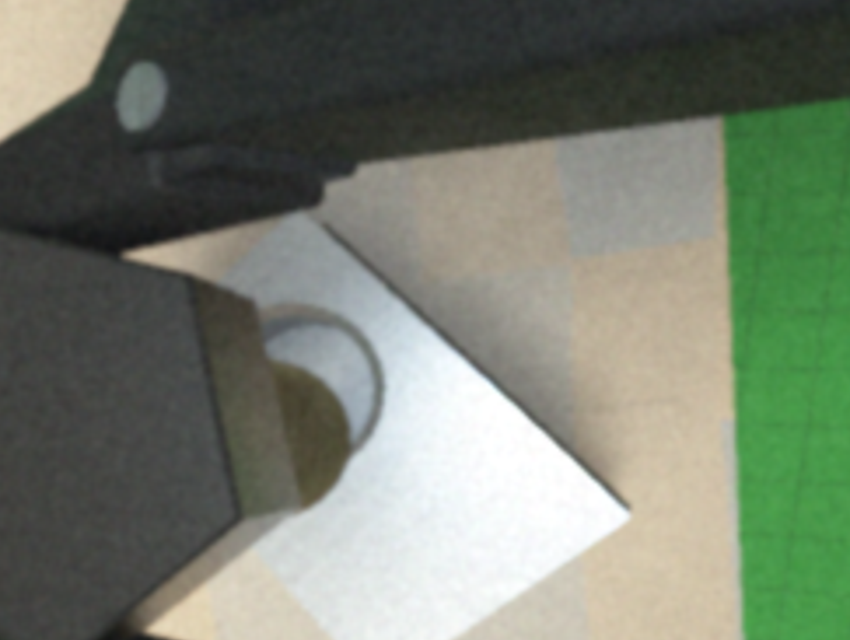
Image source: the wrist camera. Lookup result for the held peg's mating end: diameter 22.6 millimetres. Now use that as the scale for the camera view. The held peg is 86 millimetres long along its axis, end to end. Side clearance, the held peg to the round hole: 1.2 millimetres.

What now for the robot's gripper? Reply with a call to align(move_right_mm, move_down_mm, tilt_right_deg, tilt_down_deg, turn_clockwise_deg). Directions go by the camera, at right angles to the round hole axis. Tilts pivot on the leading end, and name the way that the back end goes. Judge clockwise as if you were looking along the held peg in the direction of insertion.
align(-2.7, -7.8, 0, 0, 0)
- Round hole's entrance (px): (285, 392)
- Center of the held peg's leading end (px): (264, 440)
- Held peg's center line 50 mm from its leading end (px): (154, 439)
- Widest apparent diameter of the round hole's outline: 165 px
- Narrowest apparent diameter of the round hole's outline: 153 px
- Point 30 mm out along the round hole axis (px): (239, 384)

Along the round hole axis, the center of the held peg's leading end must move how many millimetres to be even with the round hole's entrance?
Unclear when looking along the axis: probably 18 to 40 mm. A look from the side would help.
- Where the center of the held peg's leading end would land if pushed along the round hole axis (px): (303, 440)
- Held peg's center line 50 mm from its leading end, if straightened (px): (154, 439)
